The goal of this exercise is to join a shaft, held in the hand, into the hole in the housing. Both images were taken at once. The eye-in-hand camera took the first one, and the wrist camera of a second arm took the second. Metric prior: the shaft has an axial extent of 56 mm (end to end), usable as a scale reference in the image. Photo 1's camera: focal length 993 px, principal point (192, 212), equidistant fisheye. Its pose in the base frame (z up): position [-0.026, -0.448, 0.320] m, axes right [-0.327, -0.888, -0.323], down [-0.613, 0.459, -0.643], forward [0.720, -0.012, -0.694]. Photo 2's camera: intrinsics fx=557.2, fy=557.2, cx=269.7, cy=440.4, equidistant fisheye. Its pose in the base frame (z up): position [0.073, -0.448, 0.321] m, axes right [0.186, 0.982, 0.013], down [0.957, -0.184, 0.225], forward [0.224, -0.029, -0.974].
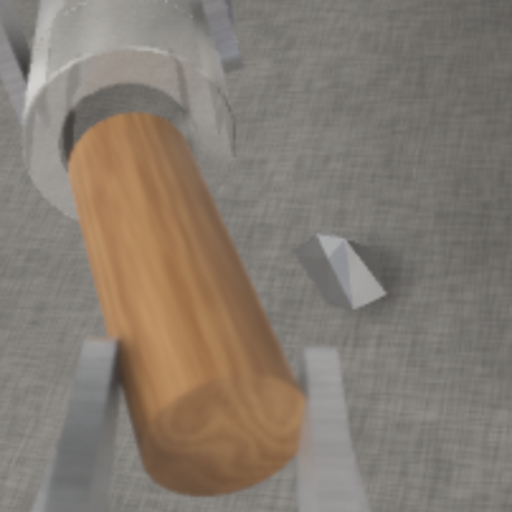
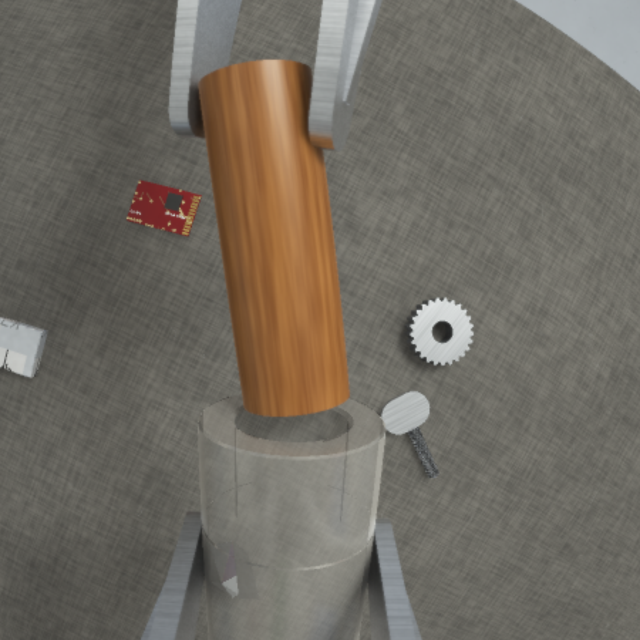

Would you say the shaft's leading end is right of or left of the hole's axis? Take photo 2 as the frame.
Right

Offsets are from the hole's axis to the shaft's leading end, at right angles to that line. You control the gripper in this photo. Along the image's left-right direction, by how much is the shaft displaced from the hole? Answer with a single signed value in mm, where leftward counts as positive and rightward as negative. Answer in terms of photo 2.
-0.7 mm

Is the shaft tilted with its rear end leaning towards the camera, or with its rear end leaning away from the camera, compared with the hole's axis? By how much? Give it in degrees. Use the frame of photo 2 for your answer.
2° away

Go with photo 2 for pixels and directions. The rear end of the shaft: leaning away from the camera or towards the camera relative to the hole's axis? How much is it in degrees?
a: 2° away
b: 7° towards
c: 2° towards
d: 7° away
a

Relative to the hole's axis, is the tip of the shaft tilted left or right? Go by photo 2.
Right

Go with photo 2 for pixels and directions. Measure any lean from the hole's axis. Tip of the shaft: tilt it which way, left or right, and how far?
8° to the left

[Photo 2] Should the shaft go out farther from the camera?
No

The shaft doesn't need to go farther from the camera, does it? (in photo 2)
No, it doesn't.

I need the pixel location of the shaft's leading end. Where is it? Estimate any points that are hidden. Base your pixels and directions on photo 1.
(130, 167)

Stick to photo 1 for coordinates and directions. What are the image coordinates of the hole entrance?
(129, 145)

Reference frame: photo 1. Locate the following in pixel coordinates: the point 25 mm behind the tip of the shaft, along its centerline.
(164, 265)

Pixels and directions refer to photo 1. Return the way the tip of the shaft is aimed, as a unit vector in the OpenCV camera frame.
[-0.23, -0.55, 0.80]

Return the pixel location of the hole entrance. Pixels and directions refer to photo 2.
(292, 417)

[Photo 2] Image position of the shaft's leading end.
(296, 398)

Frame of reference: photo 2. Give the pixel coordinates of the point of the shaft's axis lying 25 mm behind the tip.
(279, 257)

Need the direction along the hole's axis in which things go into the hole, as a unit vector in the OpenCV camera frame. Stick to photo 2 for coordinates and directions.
[-0.02, 0.92, 0.39]

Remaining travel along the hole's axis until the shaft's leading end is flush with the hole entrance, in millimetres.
2.8 mm

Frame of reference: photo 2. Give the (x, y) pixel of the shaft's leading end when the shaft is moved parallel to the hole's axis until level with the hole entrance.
(296, 413)

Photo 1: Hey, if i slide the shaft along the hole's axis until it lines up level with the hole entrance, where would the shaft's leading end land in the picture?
(129, 158)

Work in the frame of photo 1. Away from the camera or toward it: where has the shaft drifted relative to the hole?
Away from it

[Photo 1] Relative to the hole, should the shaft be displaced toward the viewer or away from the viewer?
Toward the viewer
